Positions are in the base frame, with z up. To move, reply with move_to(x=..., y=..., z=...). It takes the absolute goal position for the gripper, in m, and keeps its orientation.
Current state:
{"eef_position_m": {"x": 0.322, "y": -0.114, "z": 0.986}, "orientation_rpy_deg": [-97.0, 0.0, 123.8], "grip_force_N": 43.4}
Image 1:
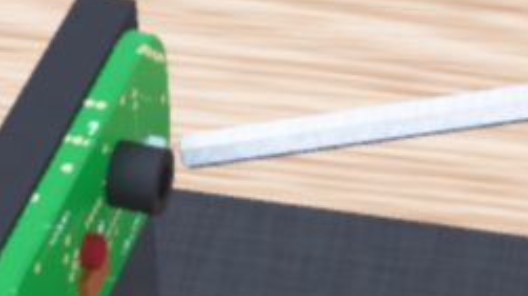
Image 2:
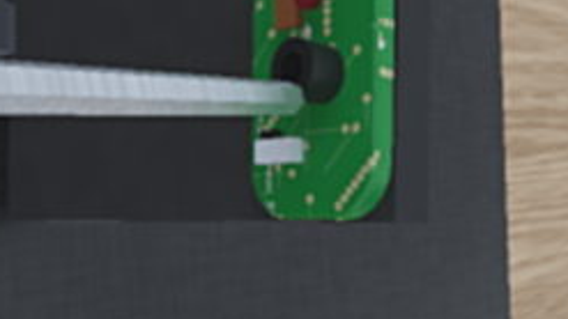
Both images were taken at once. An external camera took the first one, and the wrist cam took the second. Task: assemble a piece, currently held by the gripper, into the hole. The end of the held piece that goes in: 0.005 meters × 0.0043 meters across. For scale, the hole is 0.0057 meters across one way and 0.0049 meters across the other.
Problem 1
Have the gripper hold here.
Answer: move_to(x=0.322, y=-0.114, z=0.986)
